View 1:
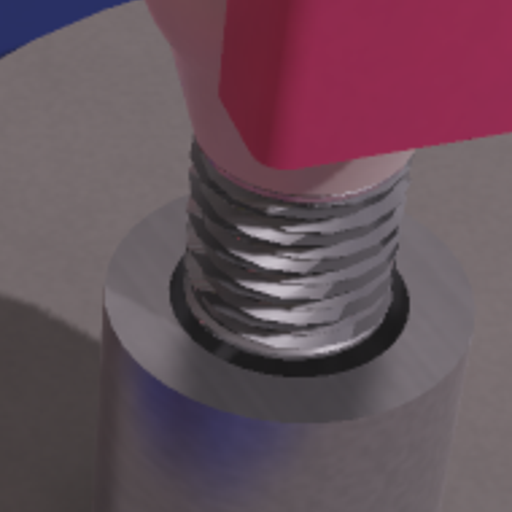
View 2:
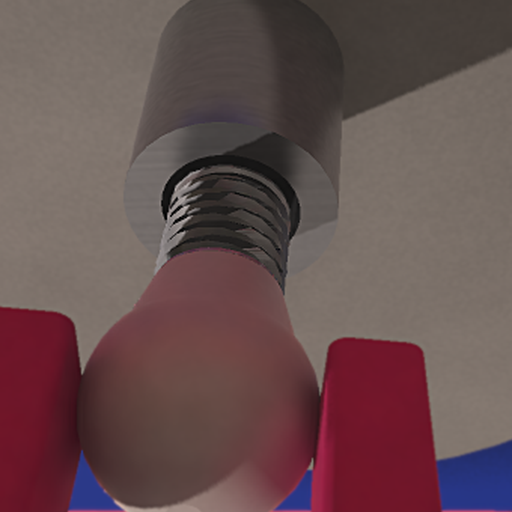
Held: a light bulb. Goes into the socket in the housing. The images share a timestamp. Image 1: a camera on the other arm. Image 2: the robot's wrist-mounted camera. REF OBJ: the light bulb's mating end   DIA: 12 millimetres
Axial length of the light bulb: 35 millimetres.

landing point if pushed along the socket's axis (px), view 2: (231,209)
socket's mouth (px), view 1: (289,296)
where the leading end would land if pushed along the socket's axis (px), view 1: (285,296)
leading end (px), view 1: (285,293)
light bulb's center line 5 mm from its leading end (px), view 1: (293,225)
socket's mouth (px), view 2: (231,210)
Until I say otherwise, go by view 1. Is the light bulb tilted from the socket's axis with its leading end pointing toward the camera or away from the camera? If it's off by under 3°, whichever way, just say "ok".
ok
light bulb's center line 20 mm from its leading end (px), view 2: (207,368)
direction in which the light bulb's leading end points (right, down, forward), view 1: [0.00, 0.69, 0.73]
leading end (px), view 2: (230,210)
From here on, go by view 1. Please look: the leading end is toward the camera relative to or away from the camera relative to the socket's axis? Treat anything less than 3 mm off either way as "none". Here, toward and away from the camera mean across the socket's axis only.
none
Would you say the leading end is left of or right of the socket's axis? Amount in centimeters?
0.02 cm left
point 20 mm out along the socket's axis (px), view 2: (209,369)
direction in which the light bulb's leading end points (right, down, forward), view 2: [0.06, -0.77, 0.63]
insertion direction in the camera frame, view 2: [0.05, -0.78, 0.62]
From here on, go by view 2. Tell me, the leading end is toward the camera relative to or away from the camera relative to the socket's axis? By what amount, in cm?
0.02 cm toward
